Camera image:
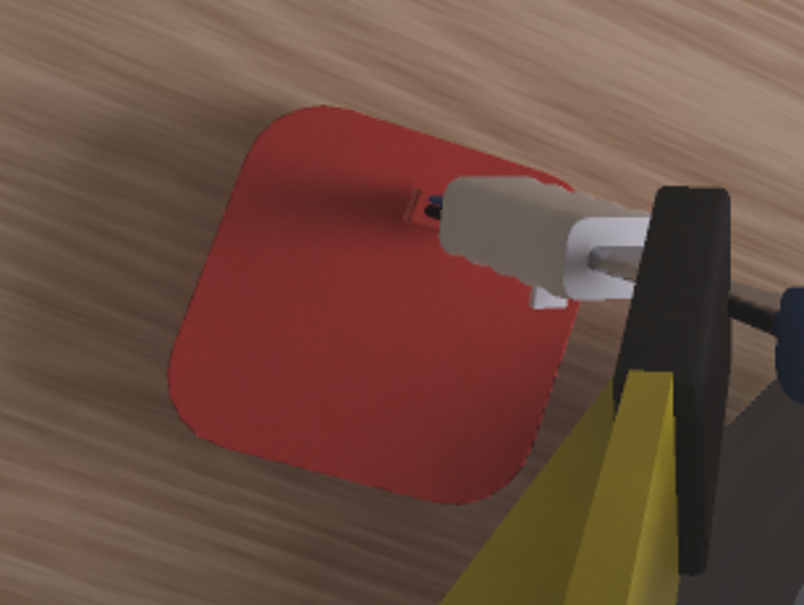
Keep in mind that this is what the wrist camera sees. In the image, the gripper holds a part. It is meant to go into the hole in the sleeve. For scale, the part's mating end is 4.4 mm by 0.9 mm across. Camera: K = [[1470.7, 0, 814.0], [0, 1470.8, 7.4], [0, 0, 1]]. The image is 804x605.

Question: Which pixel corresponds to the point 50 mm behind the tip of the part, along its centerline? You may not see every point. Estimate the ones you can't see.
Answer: (697, 286)

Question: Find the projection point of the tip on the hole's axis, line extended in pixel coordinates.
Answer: (448, 216)

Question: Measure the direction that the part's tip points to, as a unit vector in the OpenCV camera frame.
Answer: [-0.65, -0.06, 0.76]

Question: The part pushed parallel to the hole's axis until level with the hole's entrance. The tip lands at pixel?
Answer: (442, 198)

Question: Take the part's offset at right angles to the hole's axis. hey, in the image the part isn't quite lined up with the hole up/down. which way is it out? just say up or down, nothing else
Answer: up

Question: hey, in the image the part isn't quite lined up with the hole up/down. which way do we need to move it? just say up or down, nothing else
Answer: down

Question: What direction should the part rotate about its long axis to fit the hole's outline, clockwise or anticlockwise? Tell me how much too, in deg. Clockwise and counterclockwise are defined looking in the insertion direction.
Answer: Clockwise, 15 degrees

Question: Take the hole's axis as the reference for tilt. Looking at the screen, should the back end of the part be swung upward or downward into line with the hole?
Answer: upward

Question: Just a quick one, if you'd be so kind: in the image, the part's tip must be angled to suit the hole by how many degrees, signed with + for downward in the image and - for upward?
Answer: +9°

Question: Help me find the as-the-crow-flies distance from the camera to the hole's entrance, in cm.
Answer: 18.6 cm

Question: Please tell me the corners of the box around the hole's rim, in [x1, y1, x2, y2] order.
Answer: [424, 204, 465, 225]

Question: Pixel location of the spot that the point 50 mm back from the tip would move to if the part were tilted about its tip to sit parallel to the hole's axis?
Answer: (477, 202)

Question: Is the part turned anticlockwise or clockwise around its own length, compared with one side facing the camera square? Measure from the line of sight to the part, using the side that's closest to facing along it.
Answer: Anticlockwise

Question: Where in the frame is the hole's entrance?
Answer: (444, 215)

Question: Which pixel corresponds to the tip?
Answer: (445, 199)

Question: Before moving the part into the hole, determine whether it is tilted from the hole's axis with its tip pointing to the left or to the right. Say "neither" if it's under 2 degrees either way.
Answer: Left

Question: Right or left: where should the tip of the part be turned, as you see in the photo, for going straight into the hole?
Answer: right
